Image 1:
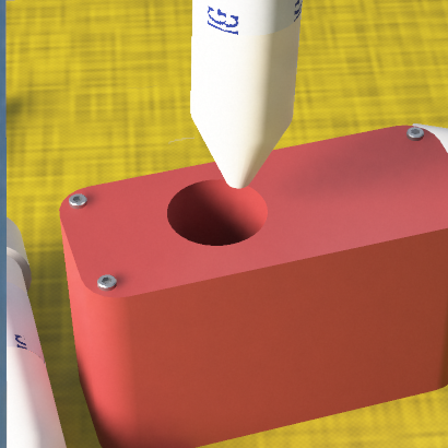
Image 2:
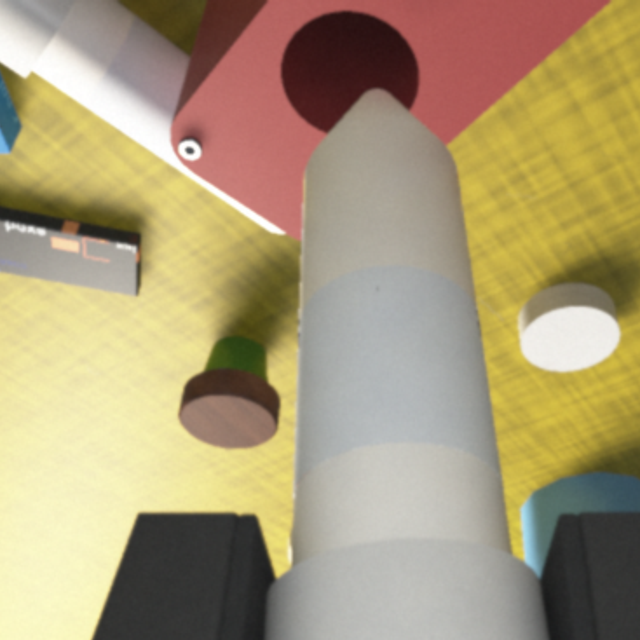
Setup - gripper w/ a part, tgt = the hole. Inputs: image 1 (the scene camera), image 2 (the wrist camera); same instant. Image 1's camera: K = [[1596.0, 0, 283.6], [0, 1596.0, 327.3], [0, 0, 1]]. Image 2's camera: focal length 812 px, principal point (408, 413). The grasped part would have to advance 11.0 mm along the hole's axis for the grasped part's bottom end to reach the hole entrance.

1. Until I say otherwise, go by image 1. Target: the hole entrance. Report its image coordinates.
(217, 211)
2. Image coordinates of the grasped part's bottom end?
(238, 180)
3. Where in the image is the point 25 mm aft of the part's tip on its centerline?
(242, 99)
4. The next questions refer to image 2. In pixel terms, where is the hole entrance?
(350, 79)
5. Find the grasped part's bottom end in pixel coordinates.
(376, 105)
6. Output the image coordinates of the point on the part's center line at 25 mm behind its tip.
(382, 200)
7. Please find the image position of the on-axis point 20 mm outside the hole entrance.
(345, 146)
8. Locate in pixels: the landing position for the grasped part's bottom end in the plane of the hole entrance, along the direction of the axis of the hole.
(378, 69)
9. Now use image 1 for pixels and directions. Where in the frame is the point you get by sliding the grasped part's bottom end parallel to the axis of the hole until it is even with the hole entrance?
(238, 214)
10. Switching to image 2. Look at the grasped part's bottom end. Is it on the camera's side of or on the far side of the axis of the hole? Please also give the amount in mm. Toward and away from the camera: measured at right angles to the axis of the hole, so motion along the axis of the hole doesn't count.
2.4 mm to the camera's side
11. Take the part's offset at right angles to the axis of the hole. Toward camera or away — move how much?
2.4 mm away from the camera.
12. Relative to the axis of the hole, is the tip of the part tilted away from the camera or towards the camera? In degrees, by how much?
0 degrees
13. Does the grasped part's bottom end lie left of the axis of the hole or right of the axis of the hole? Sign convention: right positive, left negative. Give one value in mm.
+4.9
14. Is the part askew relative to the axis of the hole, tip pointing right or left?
left
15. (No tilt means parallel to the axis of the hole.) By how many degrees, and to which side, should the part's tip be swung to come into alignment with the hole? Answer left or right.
3 degrees, right
